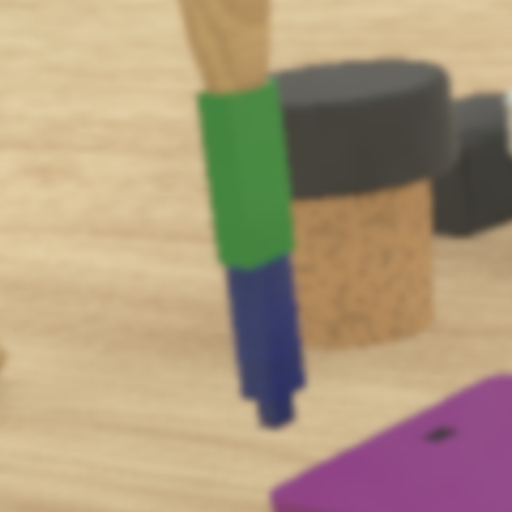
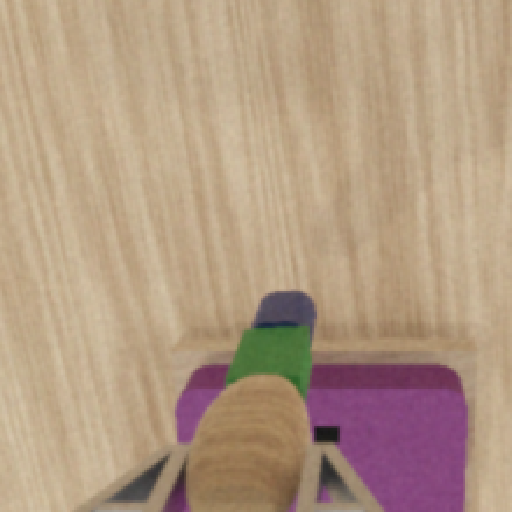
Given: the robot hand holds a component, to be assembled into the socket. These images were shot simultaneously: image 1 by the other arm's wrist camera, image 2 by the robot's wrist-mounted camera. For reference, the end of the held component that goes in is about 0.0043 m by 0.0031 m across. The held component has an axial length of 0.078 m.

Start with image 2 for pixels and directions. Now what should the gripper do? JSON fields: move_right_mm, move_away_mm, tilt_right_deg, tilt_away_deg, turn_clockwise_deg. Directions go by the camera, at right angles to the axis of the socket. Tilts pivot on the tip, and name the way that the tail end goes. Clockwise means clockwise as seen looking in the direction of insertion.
{"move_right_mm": 10.7, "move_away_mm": 21.2, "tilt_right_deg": -1, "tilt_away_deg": 0, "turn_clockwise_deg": 3}
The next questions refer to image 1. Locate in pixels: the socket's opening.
(439, 434)
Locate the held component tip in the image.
(278, 424)
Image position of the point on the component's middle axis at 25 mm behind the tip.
(255, 243)
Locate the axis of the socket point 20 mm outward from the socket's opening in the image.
(423, 286)
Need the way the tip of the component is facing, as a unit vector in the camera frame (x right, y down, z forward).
[0.08, 0.94, 0.33]
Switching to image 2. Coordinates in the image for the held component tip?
(289, 305)
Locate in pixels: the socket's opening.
(327, 434)
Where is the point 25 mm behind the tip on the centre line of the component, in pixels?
(277, 350)
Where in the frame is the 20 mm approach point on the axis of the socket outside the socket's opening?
(320, 480)
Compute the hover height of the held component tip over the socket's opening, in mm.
0
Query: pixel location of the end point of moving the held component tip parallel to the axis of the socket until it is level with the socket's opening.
(289, 305)
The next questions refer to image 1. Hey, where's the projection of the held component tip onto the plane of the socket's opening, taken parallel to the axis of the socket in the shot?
(278, 426)
